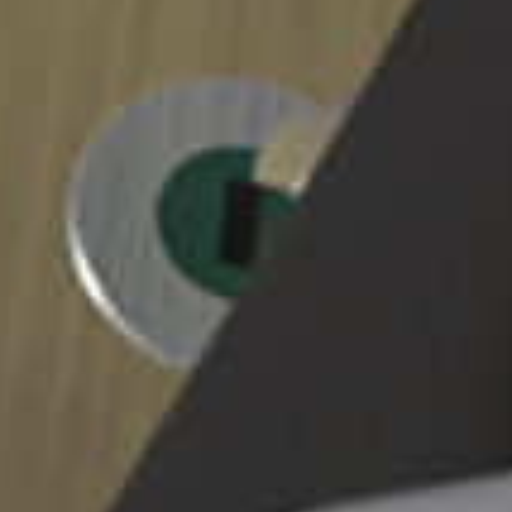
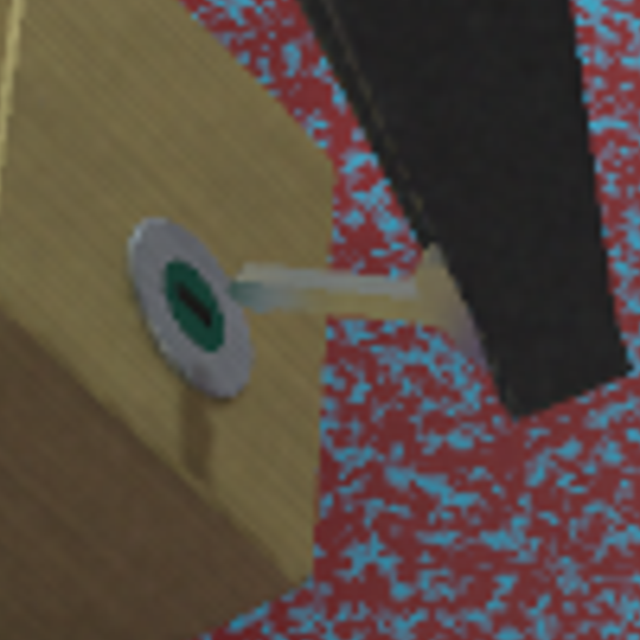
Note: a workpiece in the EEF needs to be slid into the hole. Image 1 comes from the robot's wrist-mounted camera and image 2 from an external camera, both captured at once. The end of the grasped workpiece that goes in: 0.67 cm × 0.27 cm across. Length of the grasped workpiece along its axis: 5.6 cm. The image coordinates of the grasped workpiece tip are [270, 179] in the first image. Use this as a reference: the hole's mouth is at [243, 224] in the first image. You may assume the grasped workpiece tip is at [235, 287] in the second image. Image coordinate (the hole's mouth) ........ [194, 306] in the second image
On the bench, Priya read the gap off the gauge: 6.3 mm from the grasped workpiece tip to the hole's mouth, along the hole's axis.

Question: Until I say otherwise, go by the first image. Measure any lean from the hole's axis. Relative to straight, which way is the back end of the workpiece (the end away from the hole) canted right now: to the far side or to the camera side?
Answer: Far side

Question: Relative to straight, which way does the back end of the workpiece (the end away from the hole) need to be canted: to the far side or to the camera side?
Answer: Camera side

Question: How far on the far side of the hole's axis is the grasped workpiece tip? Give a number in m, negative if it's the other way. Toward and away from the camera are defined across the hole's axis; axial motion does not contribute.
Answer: 0.0002

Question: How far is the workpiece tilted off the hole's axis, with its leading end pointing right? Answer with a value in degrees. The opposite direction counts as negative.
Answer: -23

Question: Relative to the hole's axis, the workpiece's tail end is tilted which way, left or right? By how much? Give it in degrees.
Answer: right, 23 deg

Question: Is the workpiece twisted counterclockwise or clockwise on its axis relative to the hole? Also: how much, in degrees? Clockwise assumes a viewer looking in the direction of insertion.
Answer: 0 deg
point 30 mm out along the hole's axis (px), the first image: [375, 1]
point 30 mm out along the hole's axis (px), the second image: [387, 206]
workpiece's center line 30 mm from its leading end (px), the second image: [422, 306]
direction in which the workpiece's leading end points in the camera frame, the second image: [-0.79, -0.10, 0.60]
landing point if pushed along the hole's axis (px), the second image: [195, 307]
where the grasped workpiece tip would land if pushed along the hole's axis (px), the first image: [245, 222]
